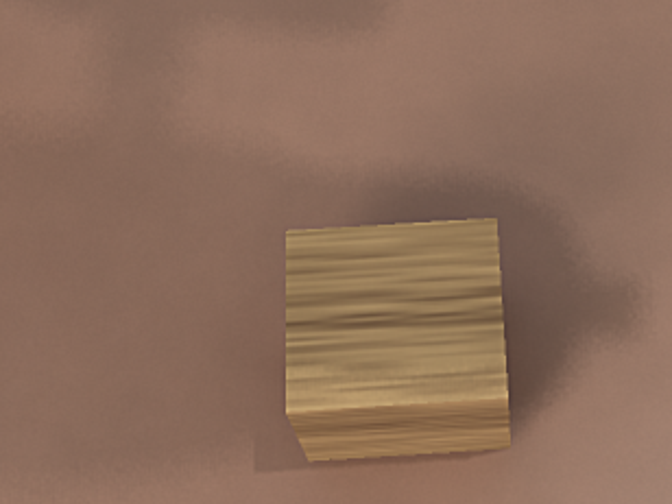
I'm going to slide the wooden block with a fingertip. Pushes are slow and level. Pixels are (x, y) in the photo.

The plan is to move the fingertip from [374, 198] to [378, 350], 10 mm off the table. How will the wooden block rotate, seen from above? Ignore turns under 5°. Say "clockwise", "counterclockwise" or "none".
counterclockwise
